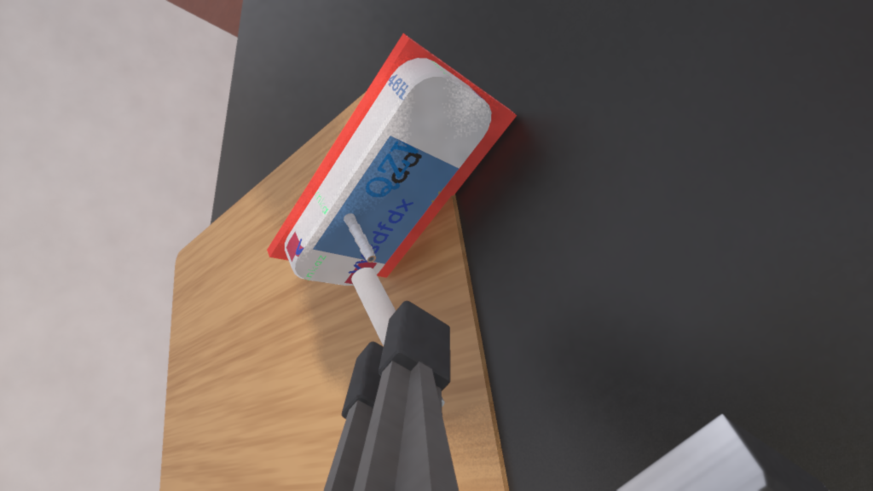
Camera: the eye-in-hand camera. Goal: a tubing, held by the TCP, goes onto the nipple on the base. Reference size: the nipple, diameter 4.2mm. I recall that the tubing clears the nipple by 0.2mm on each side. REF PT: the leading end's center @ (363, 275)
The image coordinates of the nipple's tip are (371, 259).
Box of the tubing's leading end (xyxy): [351, 266, 374, 284]
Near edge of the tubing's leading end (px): (359, 268)
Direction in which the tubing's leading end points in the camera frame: [-0.45, -0.67, 0.59]
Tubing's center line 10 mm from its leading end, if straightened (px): (374, 298)
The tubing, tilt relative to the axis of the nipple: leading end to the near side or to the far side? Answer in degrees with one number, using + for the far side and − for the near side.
0
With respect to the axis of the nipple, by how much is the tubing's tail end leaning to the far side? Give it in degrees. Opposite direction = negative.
0
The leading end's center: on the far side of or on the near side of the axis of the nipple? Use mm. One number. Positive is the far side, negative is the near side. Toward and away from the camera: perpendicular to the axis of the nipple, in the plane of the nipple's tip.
-2.3
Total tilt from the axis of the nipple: 0°
